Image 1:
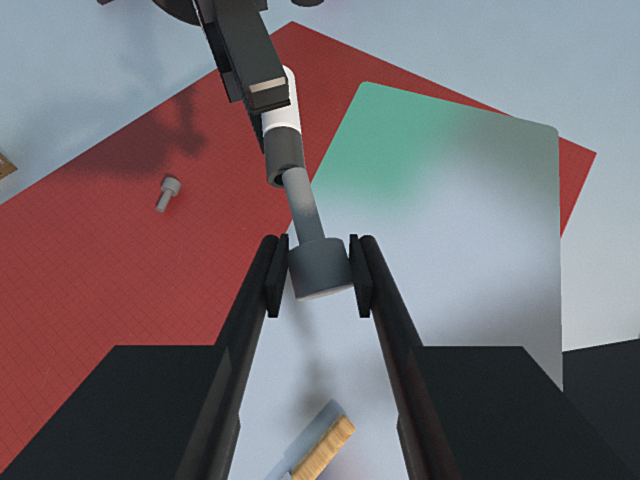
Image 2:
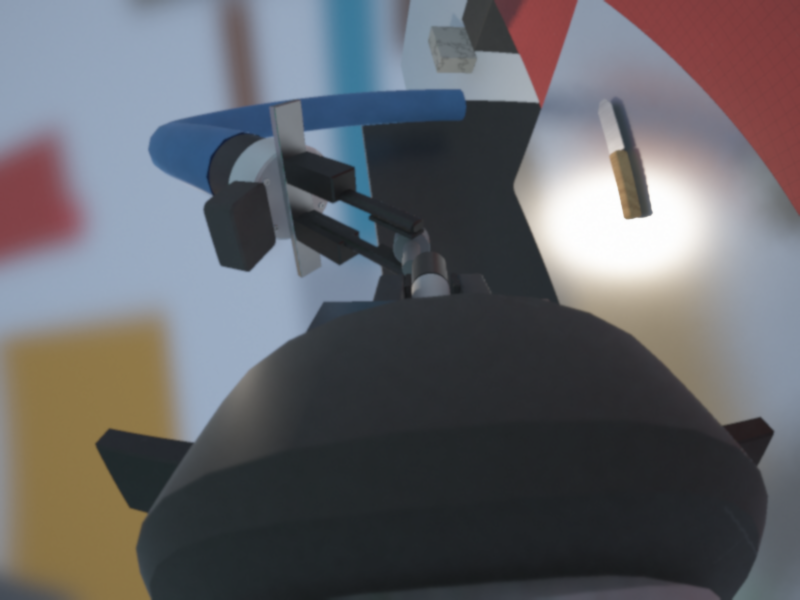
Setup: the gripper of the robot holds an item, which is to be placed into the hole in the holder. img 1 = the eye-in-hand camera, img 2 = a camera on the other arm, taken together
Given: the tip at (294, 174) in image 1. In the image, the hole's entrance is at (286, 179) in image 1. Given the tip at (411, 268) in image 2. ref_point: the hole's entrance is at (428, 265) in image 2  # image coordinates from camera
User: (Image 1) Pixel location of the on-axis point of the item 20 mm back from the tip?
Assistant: (308, 228)
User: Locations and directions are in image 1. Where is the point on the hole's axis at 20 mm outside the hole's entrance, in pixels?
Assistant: (292, 231)
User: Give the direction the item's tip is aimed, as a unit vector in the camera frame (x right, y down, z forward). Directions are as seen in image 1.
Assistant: [-0.26, -0.93, 0.27]
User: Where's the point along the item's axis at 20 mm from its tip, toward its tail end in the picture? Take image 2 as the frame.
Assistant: (411, 253)
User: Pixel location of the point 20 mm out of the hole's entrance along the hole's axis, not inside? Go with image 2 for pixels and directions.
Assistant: (427, 245)
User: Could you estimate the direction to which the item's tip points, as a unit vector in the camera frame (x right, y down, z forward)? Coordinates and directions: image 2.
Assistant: [-0.04, 0.46, -0.89]
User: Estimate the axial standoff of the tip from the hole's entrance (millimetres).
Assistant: 2
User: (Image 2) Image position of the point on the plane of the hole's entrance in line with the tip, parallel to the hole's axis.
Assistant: (411, 271)
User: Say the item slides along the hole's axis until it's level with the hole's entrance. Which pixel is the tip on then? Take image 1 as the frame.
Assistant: (293, 168)
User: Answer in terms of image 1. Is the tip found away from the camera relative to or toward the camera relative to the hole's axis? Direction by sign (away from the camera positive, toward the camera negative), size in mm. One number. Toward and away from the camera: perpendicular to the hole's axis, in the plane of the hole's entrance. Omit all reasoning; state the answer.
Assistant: -7
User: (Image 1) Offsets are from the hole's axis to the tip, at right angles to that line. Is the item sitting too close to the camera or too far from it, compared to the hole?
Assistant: Too close
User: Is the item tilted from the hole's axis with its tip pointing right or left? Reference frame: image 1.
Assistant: left
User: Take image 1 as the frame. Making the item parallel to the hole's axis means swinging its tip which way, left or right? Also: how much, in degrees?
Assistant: 7.9° right
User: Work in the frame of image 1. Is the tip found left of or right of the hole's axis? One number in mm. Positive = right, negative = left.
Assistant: 3
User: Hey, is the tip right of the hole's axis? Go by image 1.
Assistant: yes
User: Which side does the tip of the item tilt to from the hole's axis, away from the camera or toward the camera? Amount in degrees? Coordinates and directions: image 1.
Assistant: 0.5° away
